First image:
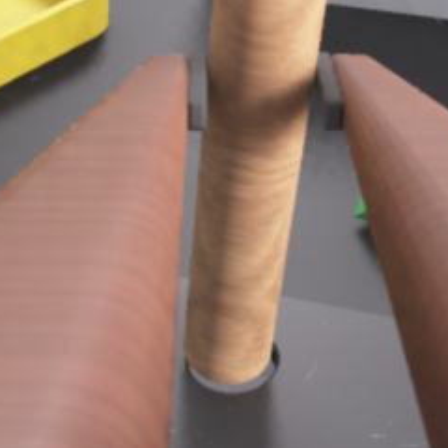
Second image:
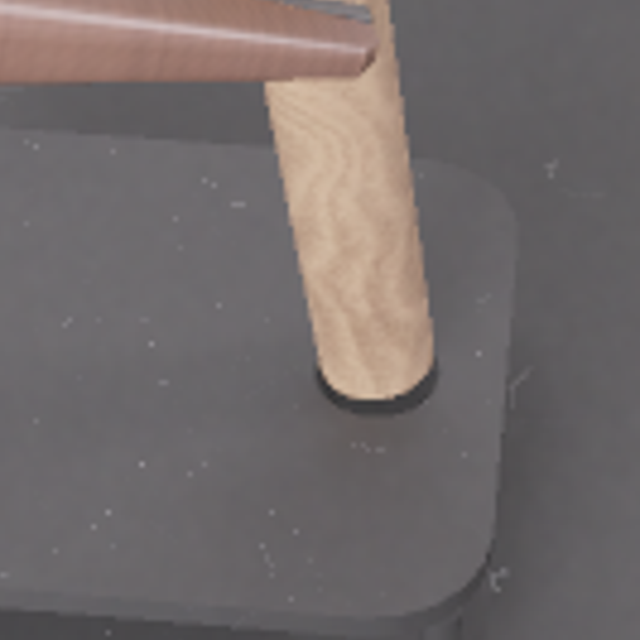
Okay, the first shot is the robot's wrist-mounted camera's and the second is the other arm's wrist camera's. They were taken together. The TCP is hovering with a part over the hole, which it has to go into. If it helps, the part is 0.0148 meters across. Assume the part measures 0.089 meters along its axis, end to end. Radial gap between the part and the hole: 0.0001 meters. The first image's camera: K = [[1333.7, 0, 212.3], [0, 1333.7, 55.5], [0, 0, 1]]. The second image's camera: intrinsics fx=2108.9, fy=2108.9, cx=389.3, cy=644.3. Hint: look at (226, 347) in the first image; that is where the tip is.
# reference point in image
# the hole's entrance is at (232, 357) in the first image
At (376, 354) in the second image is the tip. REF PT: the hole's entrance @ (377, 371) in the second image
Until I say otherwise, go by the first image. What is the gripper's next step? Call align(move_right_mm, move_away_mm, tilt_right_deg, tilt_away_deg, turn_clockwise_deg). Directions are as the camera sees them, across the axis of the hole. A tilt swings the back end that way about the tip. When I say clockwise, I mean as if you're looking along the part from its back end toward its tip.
align(0.9, 0.0, -4, 8, 0)

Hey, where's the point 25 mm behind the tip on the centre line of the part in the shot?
(238, 248)

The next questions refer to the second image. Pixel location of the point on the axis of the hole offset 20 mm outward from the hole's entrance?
(378, 254)

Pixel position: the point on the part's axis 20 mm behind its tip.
(358, 247)

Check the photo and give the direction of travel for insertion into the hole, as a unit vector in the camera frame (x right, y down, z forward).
[-0.02, 0.62, 0.79]

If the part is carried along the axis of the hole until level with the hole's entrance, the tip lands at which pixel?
(376, 367)

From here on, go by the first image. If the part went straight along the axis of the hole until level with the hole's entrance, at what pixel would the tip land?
(226, 356)
